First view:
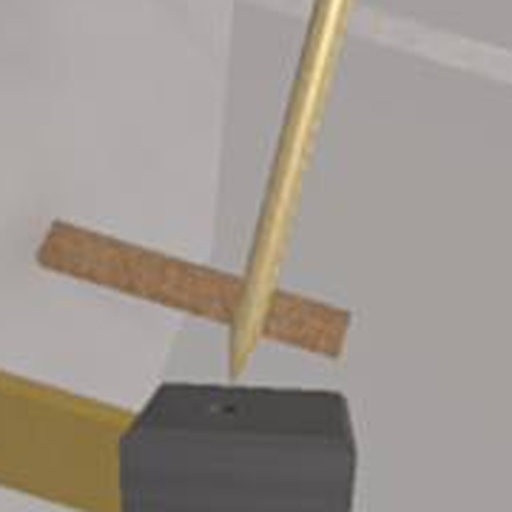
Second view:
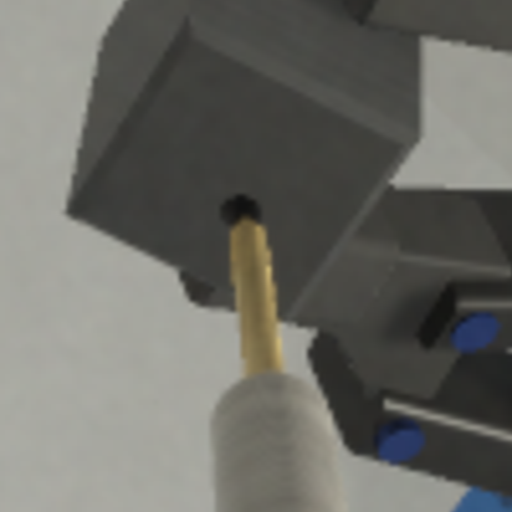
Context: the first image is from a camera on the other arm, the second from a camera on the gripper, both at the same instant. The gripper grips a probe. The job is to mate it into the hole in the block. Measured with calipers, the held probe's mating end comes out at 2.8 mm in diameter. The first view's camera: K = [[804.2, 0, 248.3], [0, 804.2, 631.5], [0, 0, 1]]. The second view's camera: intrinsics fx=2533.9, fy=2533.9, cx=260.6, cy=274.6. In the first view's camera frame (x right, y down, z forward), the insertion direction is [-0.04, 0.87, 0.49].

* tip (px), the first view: [231, 381]
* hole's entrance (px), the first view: [219, 409]
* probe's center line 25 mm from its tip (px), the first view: [313, 73]
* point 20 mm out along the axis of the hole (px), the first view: [223, 168]
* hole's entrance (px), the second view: [240, 212]
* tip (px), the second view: [245, 220]
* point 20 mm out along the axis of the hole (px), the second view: [224, 363]
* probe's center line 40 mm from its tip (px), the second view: [272, 443]
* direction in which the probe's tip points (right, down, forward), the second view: [-0.05, -0.37, 0.93]
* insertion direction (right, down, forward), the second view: [0.05, -0.56, 0.83]
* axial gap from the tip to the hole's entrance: 2.6 mm
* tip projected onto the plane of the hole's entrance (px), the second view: [247, 202]
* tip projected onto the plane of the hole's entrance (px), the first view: [231, 409]
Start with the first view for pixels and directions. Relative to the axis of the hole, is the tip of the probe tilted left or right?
left
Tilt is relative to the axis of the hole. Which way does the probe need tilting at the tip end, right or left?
Right
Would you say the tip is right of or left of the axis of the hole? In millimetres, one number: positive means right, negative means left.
1.2
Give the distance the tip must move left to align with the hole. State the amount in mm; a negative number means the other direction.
1.2
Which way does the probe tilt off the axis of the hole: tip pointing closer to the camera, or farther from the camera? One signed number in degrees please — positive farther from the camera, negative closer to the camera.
0
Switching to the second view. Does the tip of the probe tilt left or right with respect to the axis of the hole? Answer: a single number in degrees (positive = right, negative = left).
-4
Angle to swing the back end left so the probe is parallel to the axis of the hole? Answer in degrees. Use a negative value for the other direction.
4
